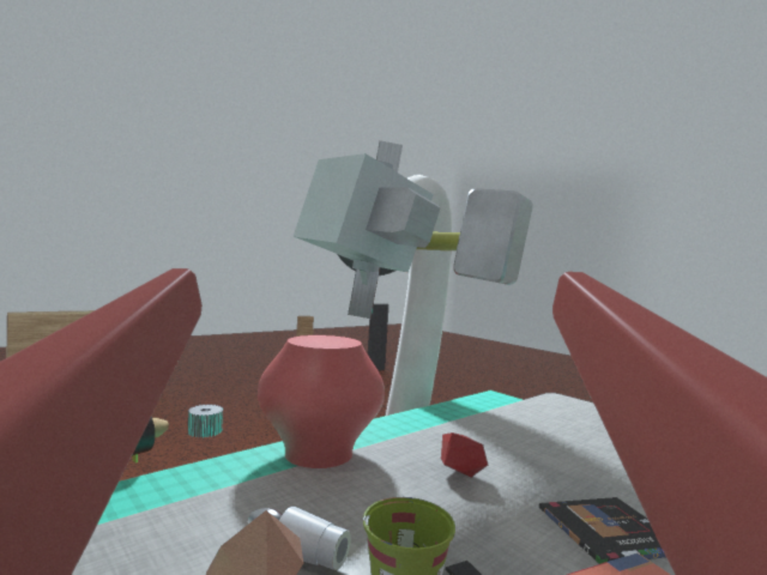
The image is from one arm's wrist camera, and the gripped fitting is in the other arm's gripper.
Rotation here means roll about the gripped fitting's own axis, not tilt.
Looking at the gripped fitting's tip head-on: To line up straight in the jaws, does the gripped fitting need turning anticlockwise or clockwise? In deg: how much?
anticlockwise, 9 deg
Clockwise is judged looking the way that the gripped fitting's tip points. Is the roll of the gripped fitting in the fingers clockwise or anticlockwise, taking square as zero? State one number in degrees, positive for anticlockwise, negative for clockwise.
9
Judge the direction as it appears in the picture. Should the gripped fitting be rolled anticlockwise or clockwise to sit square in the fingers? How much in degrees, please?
anticlockwise, 9 deg
